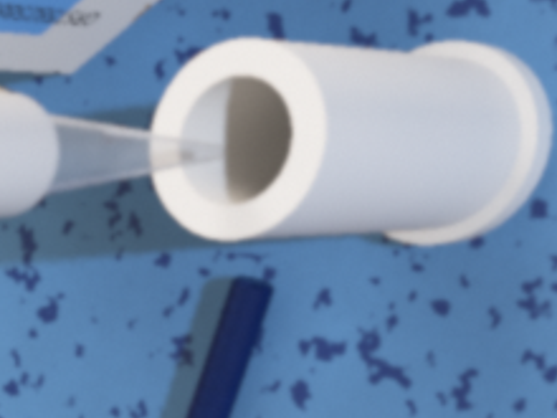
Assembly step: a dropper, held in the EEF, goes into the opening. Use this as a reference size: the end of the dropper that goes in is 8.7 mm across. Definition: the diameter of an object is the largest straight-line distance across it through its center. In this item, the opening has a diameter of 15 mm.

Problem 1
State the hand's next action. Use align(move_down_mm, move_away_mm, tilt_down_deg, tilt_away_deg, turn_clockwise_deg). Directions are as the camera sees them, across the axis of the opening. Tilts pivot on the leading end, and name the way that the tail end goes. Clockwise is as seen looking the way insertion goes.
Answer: align(-1.3, -1.3, -1, 9, 0)
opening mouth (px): (234, 140)
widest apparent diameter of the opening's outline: 134 px
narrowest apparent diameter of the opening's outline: 111 px
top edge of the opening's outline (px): (242, 74)
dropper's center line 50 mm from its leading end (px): (14, 155)
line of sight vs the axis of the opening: 31°
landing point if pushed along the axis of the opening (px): (223, 152)
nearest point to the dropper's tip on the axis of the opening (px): (228, 140)
